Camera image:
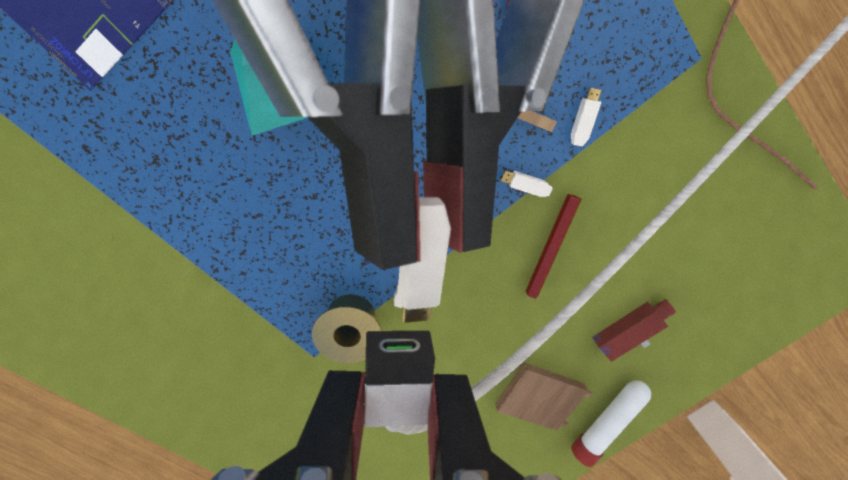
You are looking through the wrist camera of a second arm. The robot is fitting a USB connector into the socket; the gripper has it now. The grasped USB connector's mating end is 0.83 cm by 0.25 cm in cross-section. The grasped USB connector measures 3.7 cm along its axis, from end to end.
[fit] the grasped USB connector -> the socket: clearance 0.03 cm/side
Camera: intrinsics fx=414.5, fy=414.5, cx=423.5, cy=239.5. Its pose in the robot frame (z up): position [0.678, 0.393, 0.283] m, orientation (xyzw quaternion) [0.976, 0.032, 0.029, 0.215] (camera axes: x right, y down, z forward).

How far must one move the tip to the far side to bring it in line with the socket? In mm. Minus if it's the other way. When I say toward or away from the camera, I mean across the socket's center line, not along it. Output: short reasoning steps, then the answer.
Tip at (415, 319), socket at (399, 345)
Gap along the axis ≈ 0.2 mm
Pushed straight in, it lands at (415, 320)
Its miss has a component of 26.1 px to the far side
Scale that way ≈ 2.36 px/mm
Offset = 26.1 / 2.36 = 11.1 mm
So: -11.1
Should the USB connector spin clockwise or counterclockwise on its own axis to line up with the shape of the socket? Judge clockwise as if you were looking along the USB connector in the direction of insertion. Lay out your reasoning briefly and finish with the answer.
Across its tip, its midline runs from (402, 321) to (429, 318)
Matched to the socket, that would run from (401, 319) to (430, 319)
So it's rolled about 10° counterclockwise
So: Clockwise
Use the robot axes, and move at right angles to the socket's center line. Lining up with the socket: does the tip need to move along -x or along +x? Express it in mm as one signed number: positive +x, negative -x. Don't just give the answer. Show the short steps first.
Move right ≈ -4.0 mm, along [1.00, 0.00, 0.05]
Move to the far side ≈ -11.1 mm, along [0.05, 0.04, -1.00]
x: -4.0 × 1.0 + -11.1 × 0.05 = -4.6 mm
So: -4.6
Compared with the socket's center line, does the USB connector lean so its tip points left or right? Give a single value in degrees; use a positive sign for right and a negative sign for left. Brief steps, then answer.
Tip at (415, 319)
30 mm back along its center line: (426, 225)
If it were straight, that would be at (423, 225)
The difference has a component of 2.9 px right
At about 3.92 px/mm, that's 2.9 / 3.92 = 0.7 mm
Its tail end leans asin(0.7 / 30) = 1° that way, so its tip points left
So: -1
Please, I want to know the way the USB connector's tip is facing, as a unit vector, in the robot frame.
[-0.02, -1.00, -0.05]
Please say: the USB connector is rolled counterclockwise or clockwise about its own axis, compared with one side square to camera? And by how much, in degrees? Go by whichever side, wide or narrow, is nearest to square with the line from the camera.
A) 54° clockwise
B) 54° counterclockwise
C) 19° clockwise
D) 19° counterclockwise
D
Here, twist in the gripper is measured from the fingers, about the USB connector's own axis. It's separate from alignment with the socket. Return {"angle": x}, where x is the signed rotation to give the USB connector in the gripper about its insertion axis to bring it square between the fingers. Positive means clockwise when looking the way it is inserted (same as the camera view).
{"angle": -14}
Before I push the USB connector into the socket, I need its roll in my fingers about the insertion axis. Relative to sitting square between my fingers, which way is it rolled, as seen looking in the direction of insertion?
Clockwise
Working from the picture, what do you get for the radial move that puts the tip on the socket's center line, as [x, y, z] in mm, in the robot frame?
[-4.6, -0.4, 10.8]
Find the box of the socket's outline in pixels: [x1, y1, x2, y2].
[382, 341, 416, 349]
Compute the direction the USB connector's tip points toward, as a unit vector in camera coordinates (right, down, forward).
[-0.10, 0.88, 0.46]
